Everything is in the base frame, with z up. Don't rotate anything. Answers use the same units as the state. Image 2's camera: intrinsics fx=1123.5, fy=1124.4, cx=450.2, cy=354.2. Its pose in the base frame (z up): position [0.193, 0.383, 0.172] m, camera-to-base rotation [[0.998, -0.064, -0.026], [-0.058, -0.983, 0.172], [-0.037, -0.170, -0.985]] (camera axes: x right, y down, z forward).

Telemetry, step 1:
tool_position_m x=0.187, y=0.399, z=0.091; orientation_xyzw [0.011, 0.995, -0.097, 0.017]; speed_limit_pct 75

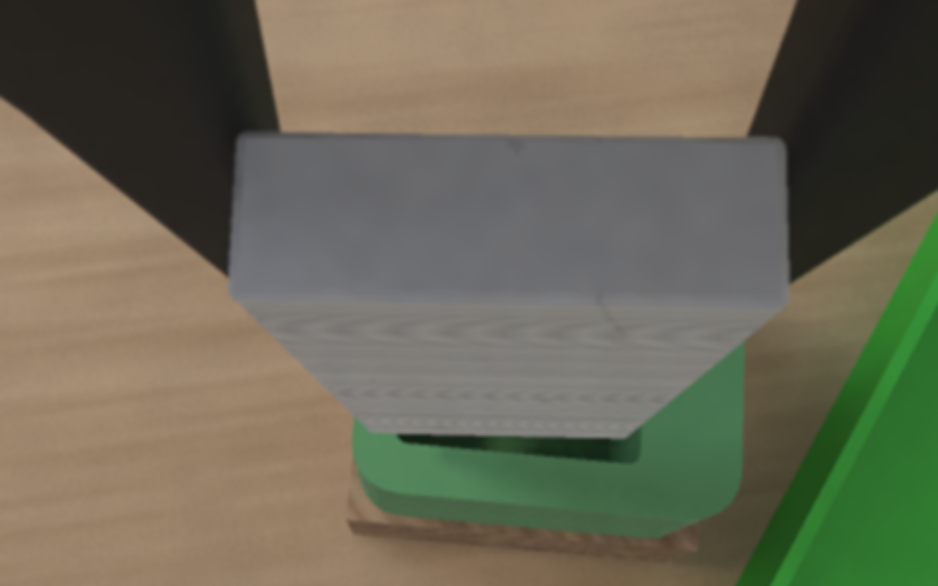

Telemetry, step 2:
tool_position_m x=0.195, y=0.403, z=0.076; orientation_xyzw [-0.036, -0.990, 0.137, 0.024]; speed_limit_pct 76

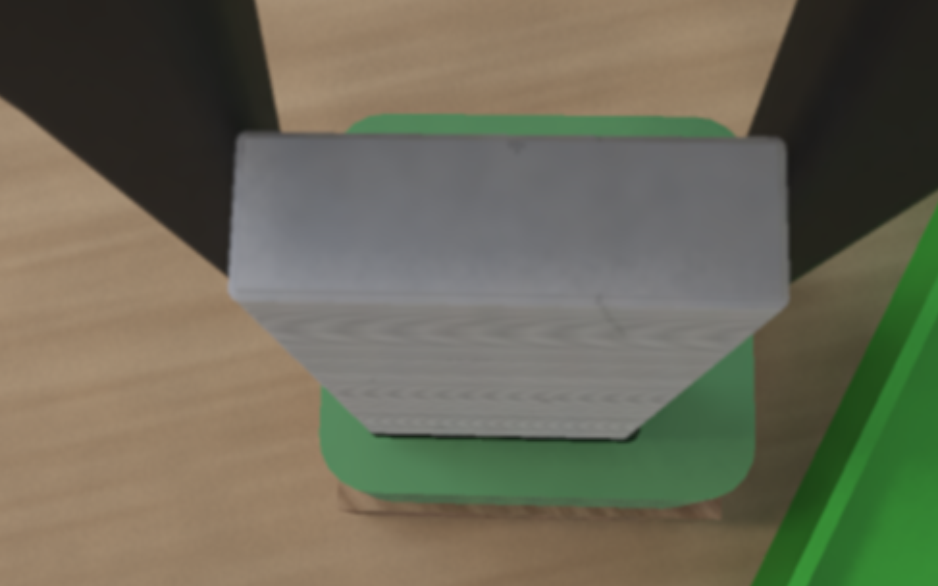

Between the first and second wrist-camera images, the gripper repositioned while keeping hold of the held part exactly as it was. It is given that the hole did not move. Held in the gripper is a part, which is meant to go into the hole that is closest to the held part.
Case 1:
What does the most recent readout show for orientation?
[-0.036, -0.990, 0.137, 0.024]

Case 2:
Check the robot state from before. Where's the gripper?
x=0.195, y=0.403, z=0.076

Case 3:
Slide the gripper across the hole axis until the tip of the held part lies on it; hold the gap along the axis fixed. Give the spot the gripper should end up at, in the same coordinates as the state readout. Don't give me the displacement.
x=0.196, y=0.404, z=0.076
